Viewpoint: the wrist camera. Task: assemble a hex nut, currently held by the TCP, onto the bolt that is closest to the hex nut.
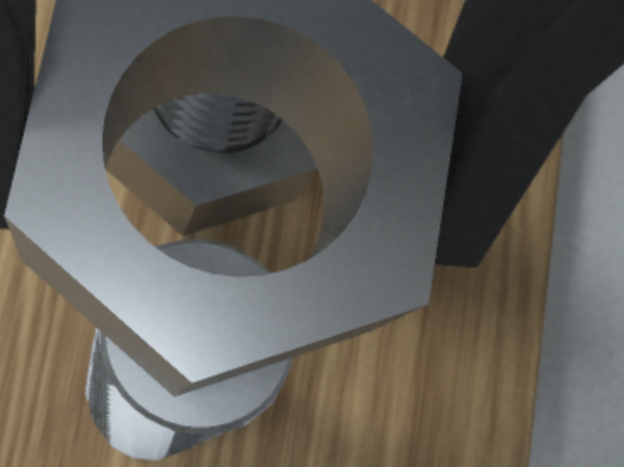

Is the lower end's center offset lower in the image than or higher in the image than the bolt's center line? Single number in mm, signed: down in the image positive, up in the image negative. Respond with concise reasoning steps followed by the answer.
Lower end at (212, 199), bolt at (198, 333)
Gap along the axis ≈ 9.6 mm
Pushed straight on, it lands at (201, 222)
Its miss has a component of 110.2 px up in the image
Scale that way ≈ 8.25 px/mm
Offset = 110.2 / 8.25 = 13.4 mm
So: -13.4
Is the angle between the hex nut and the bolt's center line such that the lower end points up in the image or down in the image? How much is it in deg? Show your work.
Lower end at (212, 199)
20 mm back along its center line: (237, 144)
If it were straight, that would be at (243, 136)
The difference has a component of 8.0 px down in the image
At about 10.32 px/mm, that's 8.0 / 10.32 = 0.8 mm
Its tail end leans asin(0.8 / 20) = 2° that way, so its lower end points up in the image
So: 2° up
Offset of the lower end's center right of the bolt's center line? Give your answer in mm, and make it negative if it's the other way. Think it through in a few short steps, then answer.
Lower end at (212, 199), bolt at (198, 333)
Gap along the axis ≈ 9.6 mm
Pushed straight on, it lands at (201, 222)
Its miss has a component of 4.8 px right
Scale that way ≈ 8.41 px/mm
Offset = 4.8 / 8.41 = 0.6 mm
So: 0.6
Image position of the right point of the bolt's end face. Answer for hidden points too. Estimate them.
(290, 333)
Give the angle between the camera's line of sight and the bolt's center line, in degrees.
12
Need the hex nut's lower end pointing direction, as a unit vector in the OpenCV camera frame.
[-0.02, 0.20, 0.98]
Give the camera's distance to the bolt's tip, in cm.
11.9 cm
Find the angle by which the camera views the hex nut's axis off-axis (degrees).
16
